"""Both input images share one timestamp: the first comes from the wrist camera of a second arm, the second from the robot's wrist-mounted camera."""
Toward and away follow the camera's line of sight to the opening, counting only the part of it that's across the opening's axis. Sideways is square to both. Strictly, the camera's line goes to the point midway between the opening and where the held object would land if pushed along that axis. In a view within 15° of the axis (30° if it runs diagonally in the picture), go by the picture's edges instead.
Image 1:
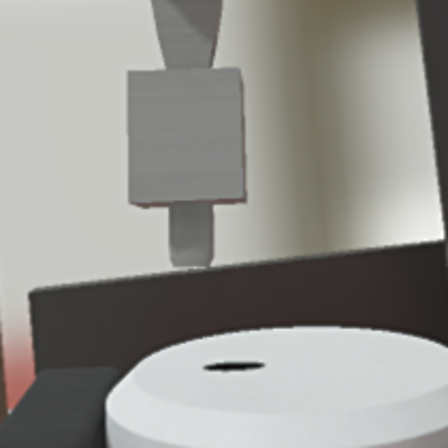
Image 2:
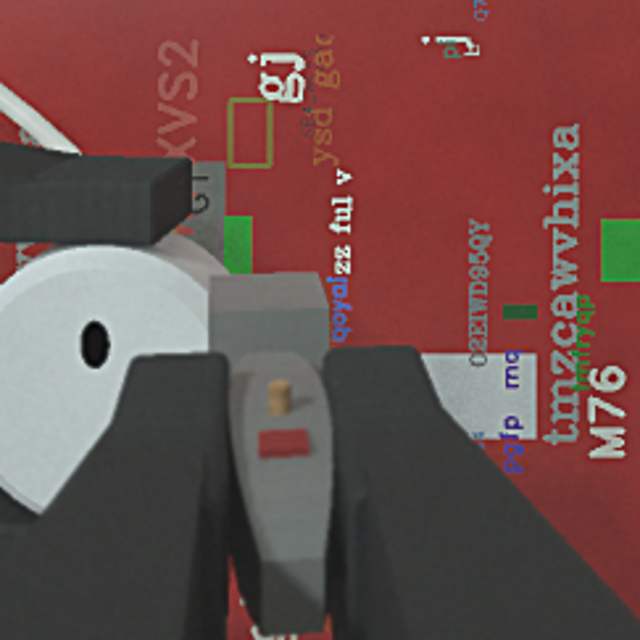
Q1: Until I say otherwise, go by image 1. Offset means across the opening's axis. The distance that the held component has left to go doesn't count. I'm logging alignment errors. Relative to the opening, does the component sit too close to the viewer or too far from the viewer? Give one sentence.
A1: It sits too far from the viewer.
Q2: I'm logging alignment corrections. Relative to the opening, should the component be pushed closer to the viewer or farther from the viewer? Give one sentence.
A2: It should be pushed closer to the viewer.
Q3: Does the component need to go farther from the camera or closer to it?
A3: Closer to the camera, by 22.8 mm.
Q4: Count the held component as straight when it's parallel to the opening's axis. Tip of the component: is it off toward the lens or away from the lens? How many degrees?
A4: Toward the lens, 8°
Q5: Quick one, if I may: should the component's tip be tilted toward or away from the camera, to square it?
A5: Away
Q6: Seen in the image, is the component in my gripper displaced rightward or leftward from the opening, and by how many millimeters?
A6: Leftward, 4.6 mm
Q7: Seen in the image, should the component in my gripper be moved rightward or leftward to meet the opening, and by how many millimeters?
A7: Rightward, 4.6 mm
